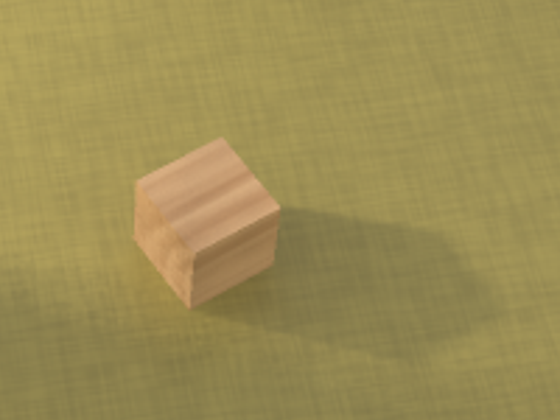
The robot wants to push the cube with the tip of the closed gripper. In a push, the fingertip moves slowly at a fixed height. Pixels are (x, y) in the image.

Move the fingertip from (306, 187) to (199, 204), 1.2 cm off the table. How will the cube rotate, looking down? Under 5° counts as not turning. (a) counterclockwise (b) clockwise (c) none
a
